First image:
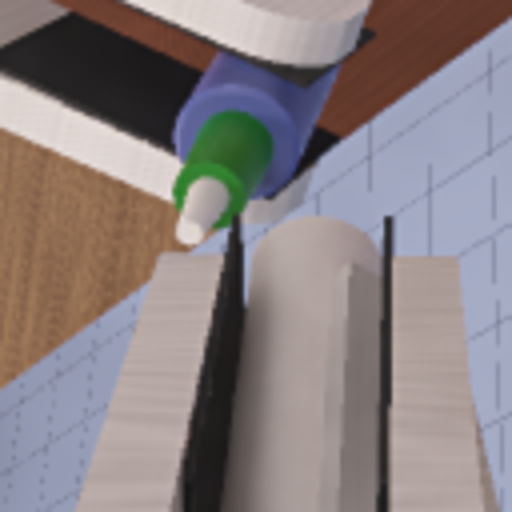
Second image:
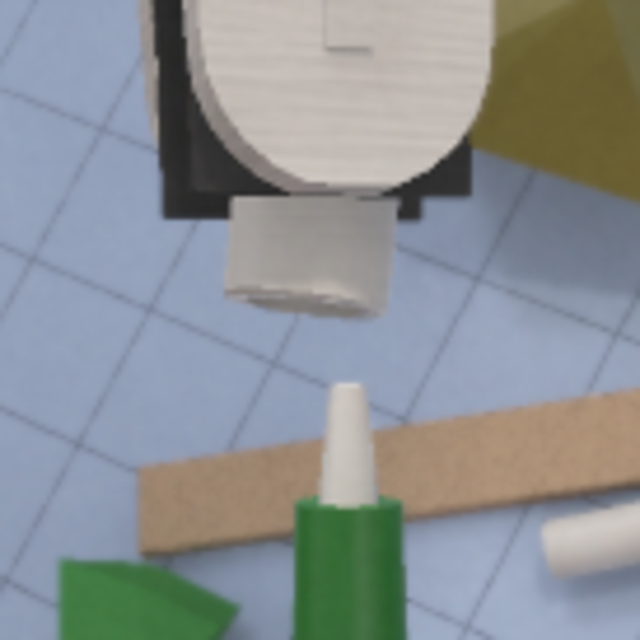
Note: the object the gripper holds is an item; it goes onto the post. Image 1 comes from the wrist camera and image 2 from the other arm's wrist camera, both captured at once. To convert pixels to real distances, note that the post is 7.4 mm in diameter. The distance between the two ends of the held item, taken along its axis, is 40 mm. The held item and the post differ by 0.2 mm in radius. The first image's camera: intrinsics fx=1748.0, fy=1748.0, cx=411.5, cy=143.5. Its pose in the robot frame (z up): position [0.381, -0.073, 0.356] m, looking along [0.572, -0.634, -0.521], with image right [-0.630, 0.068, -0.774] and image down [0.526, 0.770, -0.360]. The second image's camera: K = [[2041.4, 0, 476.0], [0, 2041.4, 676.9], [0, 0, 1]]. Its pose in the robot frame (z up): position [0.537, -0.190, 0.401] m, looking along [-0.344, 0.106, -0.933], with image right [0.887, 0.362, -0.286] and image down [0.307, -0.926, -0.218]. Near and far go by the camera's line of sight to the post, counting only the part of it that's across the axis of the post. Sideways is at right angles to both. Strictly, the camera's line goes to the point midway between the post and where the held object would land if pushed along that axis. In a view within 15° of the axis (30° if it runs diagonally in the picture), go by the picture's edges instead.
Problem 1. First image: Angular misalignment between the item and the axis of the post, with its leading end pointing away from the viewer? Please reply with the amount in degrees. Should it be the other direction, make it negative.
-5

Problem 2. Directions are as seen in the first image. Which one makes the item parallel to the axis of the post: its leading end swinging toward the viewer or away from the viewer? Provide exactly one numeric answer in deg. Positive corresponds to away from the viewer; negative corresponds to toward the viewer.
5

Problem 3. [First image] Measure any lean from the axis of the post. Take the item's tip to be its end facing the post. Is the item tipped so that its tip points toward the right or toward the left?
Its tip points toward the left.

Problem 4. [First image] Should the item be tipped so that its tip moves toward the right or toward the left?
Its tip should move toward the right.
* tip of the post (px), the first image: (189, 233)
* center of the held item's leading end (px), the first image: (317, 267)
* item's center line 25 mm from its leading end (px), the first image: (302, 484)
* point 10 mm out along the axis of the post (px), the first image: (158, 290)
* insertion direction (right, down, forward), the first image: [0.13, -0.41, 0.90]
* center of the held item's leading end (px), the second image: (304, 306)
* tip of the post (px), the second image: (348, 385)
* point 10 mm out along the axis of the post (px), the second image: (346, 217)
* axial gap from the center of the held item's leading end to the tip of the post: 4.2 mm
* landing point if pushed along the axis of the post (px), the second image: (305, 370)
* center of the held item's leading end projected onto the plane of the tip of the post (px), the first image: (326, 244)
